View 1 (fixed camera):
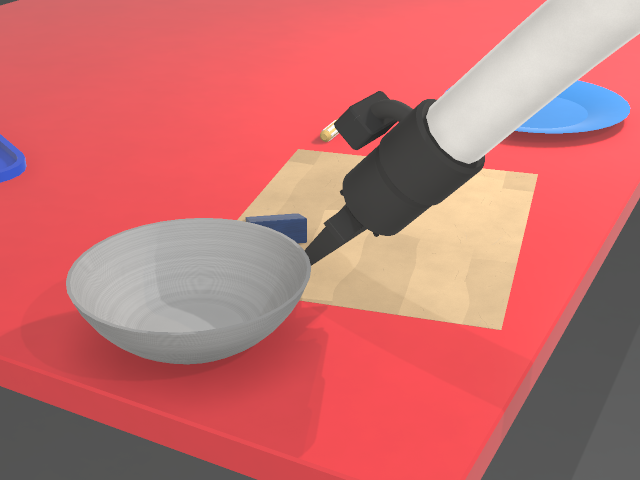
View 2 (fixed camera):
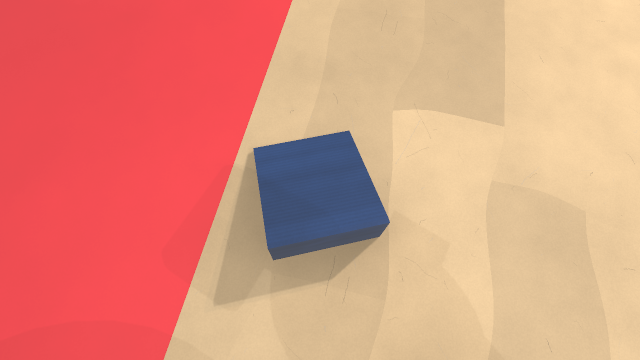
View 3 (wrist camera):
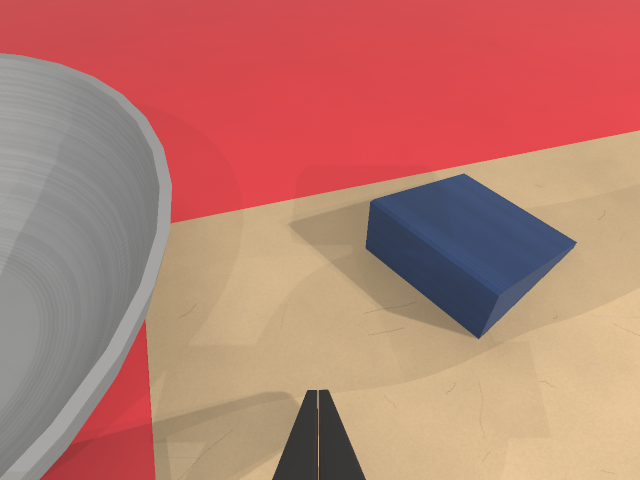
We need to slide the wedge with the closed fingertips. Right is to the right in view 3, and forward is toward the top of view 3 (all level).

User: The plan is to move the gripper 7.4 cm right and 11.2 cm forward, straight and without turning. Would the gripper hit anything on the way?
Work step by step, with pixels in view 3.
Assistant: Path of the gripper's tip: (318, 407) to (492, 152)
Height above the table: 0.5 cm to 0.5 cm
After 5.2 cm, a finger hits the wedge at (413, 265).
Answer: Yes.
